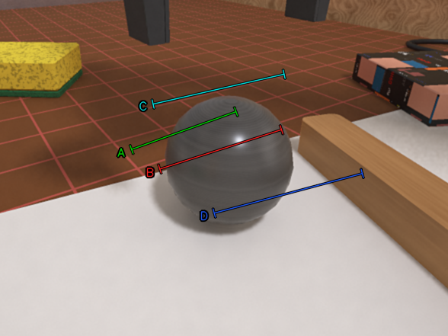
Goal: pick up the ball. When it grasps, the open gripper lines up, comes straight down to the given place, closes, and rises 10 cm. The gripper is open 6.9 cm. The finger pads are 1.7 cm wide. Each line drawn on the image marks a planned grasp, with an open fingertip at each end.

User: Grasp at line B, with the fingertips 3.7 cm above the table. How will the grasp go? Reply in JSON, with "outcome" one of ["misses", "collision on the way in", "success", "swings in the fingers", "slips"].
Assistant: {"outcome": "success"}
